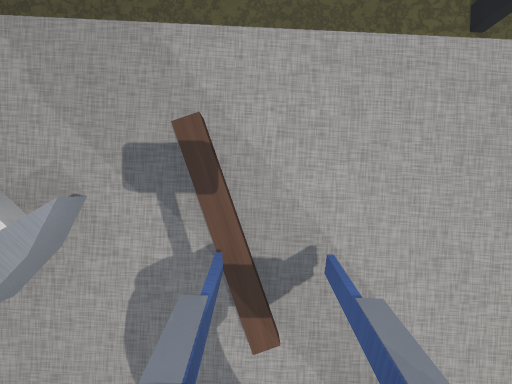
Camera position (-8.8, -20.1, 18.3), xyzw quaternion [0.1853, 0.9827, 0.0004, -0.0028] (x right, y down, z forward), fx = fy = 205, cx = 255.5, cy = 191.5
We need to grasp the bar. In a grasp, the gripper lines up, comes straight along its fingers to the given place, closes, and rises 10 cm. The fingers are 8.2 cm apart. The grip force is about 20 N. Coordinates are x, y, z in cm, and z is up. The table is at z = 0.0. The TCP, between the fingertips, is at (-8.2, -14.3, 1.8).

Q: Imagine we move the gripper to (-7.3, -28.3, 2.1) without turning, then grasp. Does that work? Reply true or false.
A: false

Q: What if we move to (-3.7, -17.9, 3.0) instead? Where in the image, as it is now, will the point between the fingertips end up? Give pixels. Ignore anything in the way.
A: (201, 244)
